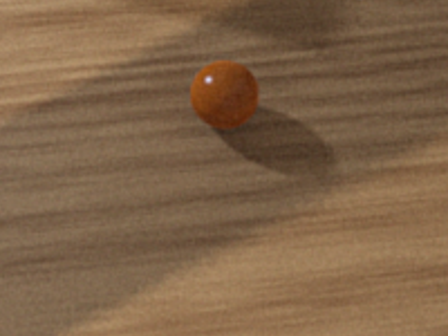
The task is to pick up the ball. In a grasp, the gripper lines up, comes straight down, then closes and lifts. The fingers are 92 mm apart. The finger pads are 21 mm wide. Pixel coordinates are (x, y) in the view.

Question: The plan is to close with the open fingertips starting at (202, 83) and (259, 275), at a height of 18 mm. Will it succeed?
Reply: No.
